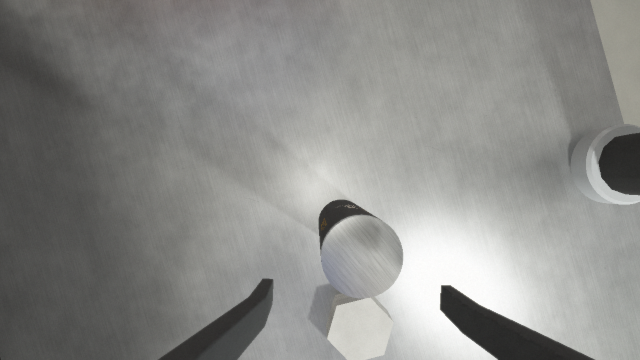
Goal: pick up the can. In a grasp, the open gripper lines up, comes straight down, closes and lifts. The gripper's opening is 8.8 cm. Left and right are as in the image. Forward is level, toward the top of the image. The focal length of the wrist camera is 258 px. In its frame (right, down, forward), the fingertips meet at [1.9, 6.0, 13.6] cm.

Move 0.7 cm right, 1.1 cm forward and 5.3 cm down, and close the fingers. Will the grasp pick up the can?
Yes

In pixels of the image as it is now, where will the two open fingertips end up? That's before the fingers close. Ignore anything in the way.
[294, 245] and [414, 249]
